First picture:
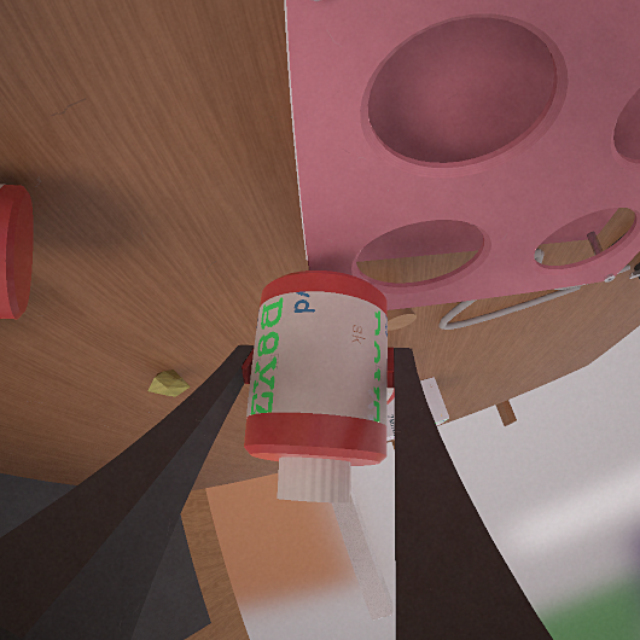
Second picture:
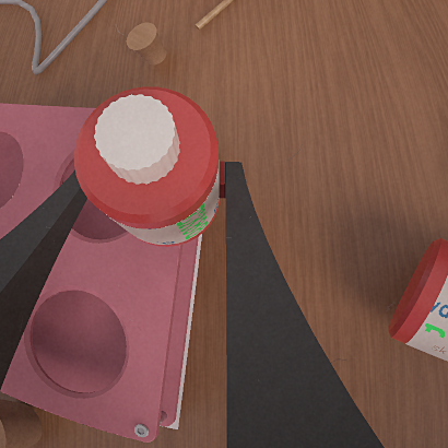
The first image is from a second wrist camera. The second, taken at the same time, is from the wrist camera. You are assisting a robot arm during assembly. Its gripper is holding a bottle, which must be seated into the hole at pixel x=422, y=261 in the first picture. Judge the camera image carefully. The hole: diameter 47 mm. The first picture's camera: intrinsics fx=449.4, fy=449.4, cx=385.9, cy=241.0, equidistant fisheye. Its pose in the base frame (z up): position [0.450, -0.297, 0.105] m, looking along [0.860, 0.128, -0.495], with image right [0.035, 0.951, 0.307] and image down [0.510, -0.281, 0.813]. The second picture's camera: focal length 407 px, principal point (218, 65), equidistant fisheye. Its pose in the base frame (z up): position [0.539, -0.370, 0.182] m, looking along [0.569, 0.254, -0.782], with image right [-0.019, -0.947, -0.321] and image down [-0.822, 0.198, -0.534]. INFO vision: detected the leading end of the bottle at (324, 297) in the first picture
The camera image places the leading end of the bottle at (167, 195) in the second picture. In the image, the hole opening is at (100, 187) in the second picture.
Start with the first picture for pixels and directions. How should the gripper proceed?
Tilt the bottle's back end 9° right, pivoting on its leading end. Shift the bottle 35.0 mm right and 8.5 mm farther from the camera. Then push it straight in.
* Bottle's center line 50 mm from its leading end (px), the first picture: (315, 452)
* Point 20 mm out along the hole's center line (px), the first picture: (433, 312)
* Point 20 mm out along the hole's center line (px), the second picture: (80, 173)
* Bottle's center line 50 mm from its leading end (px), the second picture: (144, 151)
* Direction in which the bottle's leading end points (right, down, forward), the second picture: [0.01, 0.54, 0.84]
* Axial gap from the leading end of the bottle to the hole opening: 12.0 mm
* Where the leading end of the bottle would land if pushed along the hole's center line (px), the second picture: (175, 203)
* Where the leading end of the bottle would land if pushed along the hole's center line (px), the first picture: (321, 266)
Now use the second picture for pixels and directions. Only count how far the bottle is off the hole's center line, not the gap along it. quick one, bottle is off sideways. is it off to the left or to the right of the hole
to the right
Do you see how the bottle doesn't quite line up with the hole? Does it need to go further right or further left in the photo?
It needs to go further left.
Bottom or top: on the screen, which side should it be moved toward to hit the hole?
top
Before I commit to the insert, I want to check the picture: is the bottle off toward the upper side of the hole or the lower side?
It's off toward the lower side in the picture.
